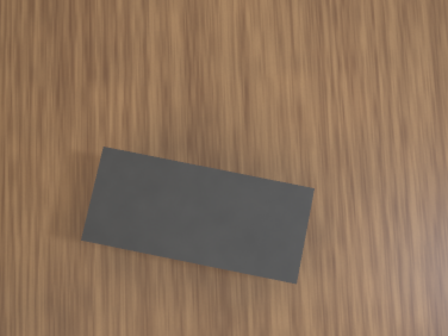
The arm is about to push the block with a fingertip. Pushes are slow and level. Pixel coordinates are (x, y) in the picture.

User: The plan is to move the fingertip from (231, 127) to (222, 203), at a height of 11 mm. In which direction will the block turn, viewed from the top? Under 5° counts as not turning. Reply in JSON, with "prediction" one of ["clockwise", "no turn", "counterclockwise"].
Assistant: {"prediction": "clockwise"}

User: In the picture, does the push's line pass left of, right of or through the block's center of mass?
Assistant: Right of it

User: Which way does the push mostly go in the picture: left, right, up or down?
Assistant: down
